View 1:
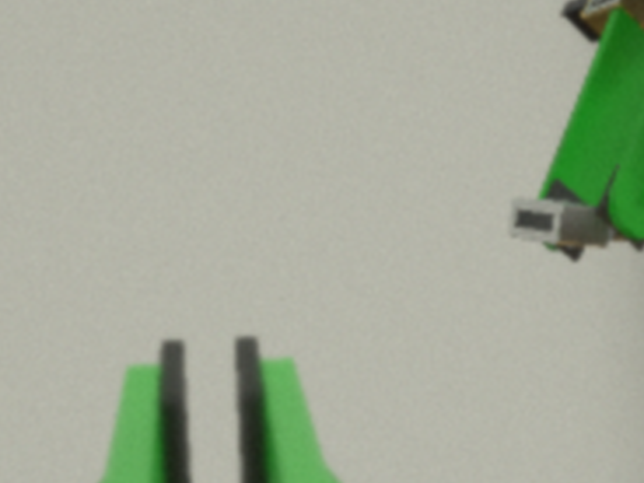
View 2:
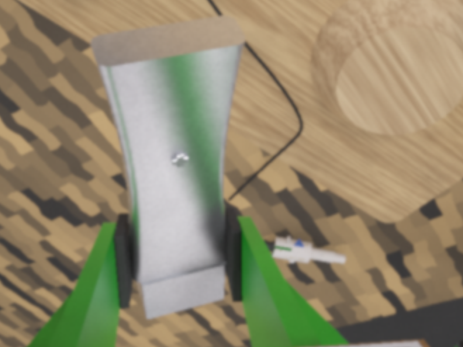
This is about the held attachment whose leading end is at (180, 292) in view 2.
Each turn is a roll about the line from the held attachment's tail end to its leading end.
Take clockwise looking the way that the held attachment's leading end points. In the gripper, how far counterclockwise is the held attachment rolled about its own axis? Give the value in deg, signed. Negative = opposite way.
13
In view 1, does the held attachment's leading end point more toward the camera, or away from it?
toward
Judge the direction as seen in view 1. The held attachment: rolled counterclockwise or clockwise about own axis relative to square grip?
clockwise
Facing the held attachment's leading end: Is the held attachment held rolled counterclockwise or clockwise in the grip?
clockwise
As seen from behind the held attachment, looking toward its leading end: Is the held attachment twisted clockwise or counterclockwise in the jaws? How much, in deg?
counterclockwise, 13 degrees
